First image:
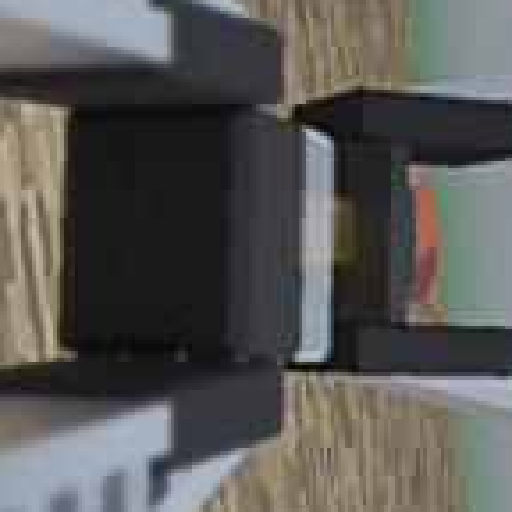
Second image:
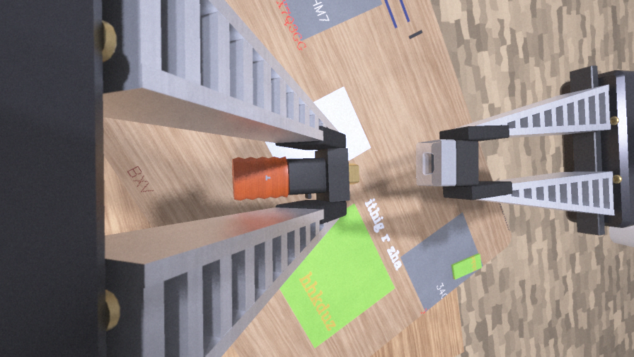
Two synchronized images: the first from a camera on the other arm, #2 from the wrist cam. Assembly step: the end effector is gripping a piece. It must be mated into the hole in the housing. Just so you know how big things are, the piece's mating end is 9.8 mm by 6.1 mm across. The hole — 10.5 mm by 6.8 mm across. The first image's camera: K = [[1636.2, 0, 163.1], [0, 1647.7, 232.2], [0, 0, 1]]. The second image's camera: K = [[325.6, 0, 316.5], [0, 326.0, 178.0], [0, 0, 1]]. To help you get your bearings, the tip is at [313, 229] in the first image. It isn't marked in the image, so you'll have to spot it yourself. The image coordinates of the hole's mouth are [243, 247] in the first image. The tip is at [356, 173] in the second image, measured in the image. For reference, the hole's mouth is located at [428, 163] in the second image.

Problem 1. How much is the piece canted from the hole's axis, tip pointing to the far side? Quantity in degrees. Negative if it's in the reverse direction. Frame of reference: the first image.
-1

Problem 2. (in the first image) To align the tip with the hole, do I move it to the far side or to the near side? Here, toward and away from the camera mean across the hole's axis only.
near side

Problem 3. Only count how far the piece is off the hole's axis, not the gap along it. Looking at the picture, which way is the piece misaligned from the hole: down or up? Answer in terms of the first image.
Up

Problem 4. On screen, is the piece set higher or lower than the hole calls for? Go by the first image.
higher
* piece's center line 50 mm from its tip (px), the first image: [412, 244]
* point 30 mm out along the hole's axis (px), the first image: [330, 265]
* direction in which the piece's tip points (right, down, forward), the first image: [-0.38, -0.04, -0.92]
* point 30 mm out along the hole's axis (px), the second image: [374, 163]
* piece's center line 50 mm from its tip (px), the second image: [244, 178]
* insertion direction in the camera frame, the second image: [0.93, -0.01, 0.37]
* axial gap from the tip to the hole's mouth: 37 mm
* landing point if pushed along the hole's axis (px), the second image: [422, 173]
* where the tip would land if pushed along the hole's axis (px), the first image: [202, 199]
